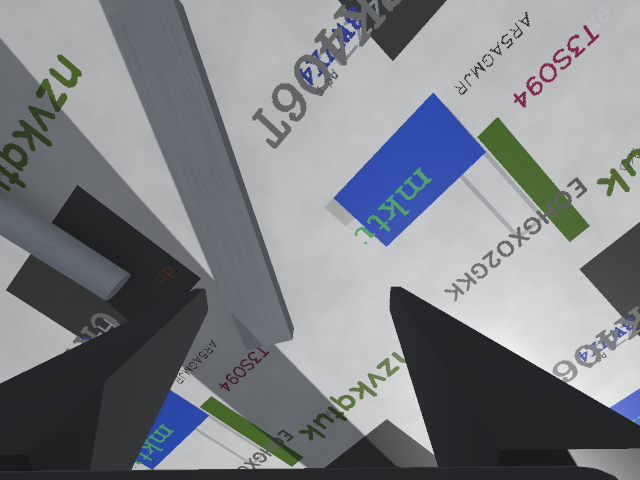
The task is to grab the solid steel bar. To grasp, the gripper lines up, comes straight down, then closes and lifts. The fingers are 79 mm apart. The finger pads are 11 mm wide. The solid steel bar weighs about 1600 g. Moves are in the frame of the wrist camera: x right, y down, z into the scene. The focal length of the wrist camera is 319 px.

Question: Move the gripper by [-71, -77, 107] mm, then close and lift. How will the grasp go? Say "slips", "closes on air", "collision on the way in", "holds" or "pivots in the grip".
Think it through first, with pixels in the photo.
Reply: Open fingertips: [163, 172] and [266, 171]
Their height above the table: 9 mm
Way in: clear.
The fingers overlap it by 9 mm from their tips.
Width at the pads: 47 mm
Once gripped, the pads press on it about 15° from head-on.
Weight: about 1600 g
Center of mass: [218, 200], 23 mm horizontally from the middle of where it's gripped
That's more twist than the pads can resist.
Answer: pivots in the grip

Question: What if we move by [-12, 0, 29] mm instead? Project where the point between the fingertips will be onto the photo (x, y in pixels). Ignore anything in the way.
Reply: [278, 287]

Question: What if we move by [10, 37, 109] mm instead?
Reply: [320, 320]

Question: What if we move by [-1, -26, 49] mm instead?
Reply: [302, 238]

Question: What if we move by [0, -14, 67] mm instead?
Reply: [305, 257]
